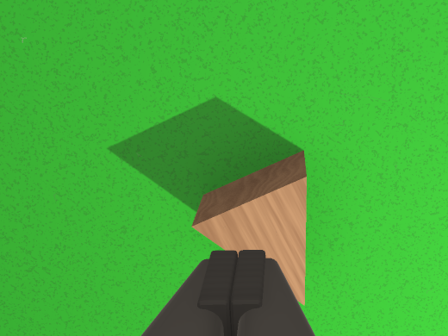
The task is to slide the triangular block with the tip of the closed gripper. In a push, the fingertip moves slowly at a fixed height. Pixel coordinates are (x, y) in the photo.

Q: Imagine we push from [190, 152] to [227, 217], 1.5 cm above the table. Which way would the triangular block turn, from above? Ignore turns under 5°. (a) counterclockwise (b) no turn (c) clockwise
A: a
